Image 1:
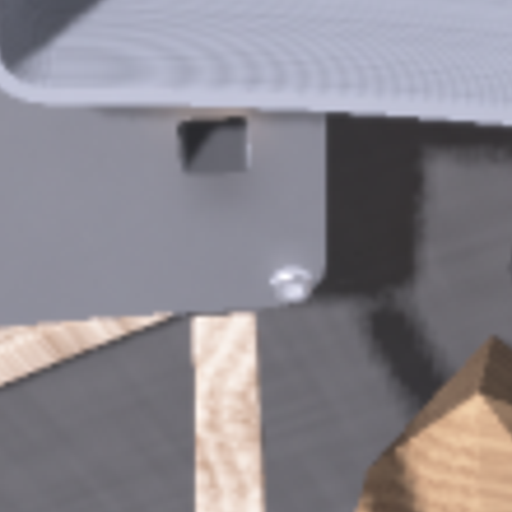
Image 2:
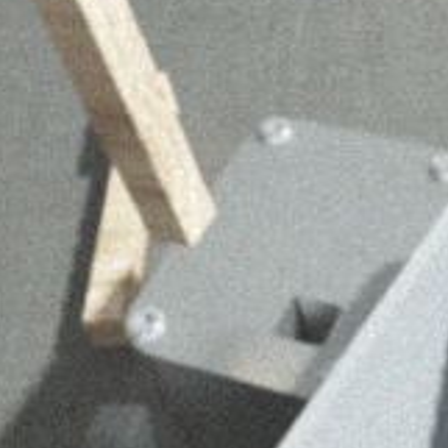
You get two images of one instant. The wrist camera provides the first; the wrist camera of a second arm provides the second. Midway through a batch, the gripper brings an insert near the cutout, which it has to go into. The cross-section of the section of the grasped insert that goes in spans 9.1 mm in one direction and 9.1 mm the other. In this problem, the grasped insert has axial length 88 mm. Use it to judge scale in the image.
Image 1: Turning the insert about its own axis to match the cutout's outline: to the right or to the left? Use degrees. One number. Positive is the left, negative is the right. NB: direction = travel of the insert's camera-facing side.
0
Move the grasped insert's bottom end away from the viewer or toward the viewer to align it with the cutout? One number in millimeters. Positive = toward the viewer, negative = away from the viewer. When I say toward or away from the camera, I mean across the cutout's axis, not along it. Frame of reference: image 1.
21
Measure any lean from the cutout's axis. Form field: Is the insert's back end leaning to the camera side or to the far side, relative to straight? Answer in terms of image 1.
The back end leans 5° to the far side.
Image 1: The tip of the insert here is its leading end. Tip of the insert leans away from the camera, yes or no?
No
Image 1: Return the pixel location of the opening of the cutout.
[214, 146]
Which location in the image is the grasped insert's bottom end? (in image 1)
[226, 335]
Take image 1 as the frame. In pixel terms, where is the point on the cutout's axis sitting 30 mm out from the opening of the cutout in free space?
[218, 282]
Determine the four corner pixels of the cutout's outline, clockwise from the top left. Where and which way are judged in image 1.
[176, 120], [248, 116], [251, 171], [181, 176]
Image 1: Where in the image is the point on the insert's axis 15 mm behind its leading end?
[228, 416]
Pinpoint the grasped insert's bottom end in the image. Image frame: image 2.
[182, 225]
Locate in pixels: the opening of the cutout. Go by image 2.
[308, 320]
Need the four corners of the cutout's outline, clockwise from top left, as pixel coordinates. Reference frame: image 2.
[294, 294], [344, 306], [322, 348], [270, 335]
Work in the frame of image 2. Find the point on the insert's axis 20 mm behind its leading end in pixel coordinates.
[140, 135]
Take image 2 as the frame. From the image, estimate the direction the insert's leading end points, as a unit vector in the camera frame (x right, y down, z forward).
[0.14, 0.62, 0.77]
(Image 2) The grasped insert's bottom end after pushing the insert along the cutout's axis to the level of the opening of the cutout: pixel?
[207, 295]
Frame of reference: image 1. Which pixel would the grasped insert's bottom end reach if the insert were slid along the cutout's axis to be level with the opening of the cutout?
[223, 252]
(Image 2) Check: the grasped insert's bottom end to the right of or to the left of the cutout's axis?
Left
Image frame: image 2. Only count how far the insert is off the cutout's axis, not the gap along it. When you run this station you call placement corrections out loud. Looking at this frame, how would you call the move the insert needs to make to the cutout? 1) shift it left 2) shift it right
2
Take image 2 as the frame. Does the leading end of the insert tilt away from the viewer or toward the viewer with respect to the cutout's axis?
Toward
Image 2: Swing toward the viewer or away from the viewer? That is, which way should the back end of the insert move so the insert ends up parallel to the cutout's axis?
Toward
